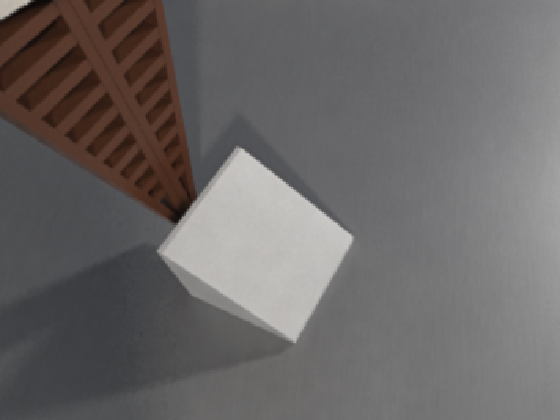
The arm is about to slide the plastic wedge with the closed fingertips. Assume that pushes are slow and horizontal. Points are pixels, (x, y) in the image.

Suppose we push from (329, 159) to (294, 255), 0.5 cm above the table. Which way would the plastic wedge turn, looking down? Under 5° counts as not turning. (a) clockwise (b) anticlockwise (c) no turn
a
